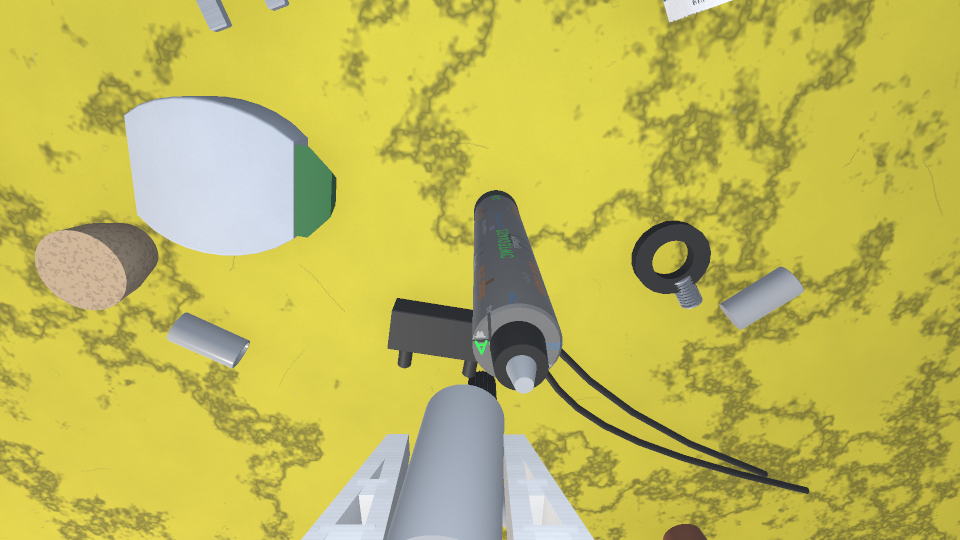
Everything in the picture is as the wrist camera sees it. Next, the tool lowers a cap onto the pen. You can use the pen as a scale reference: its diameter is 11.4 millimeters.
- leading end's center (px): (464, 418)
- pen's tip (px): (524, 385)
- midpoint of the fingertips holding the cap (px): (456, 444)
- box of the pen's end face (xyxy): [514, 377, 533, 393]
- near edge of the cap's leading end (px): (461, 383)
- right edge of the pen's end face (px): (533, 384)
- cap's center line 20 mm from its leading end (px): (450, 510)
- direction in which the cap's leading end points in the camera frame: [0.07, -0.31, 0.95]
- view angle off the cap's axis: 37 degrees
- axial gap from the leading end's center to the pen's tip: 0.8 mm
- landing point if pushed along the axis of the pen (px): (464, 414)

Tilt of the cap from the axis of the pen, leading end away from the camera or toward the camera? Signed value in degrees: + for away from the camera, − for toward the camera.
4

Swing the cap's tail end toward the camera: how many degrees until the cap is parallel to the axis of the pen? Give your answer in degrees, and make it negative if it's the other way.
-4

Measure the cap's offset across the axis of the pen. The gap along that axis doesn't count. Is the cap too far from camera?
Yes

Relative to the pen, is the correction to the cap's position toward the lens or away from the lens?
Toward the lens

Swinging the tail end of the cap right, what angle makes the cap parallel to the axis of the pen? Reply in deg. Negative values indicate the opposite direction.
4

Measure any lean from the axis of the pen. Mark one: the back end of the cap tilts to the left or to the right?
left
